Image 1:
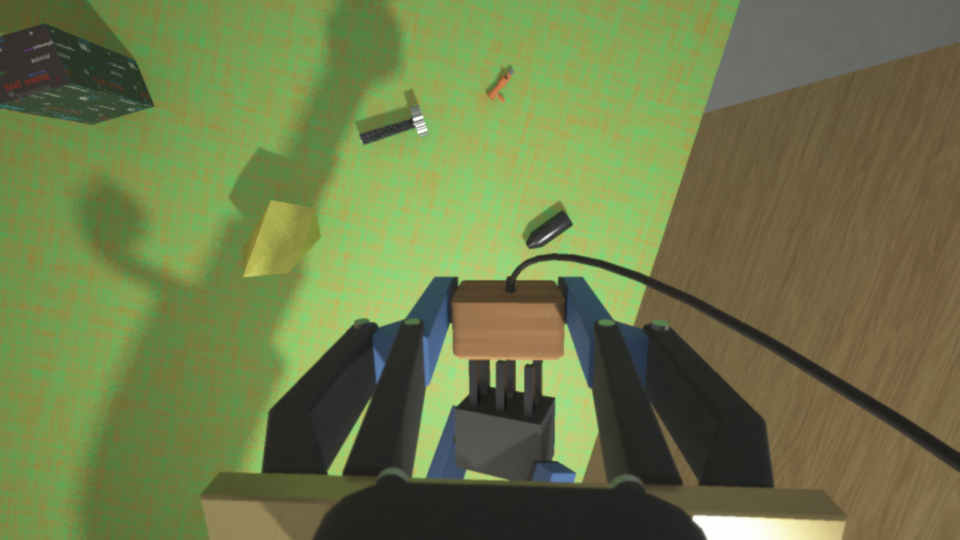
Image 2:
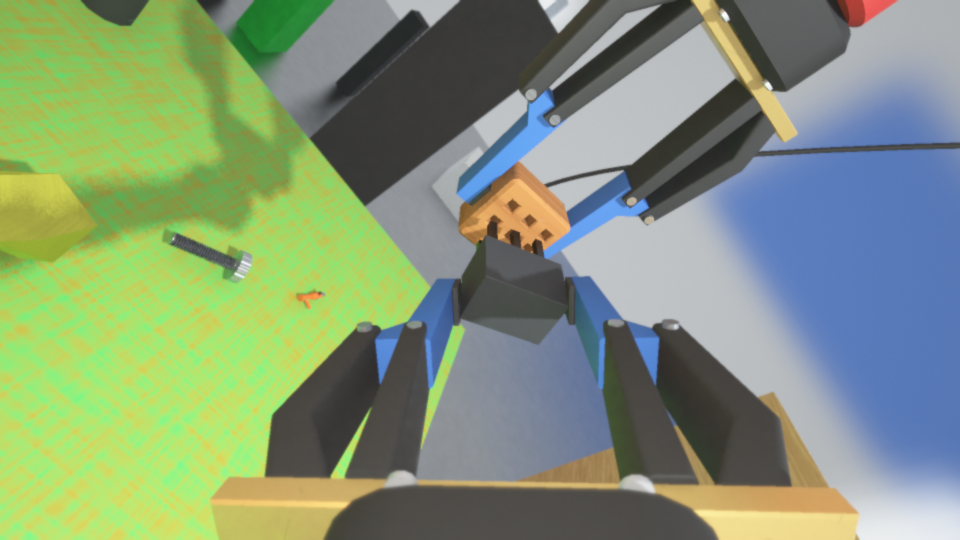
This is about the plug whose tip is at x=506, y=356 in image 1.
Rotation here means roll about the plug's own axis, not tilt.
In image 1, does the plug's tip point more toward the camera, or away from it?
Toward
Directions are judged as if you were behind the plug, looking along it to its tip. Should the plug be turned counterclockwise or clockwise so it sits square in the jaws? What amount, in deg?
29 deg counterclockwise
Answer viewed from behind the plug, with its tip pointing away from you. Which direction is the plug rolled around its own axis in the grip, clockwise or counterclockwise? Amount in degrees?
29 deg clockwise
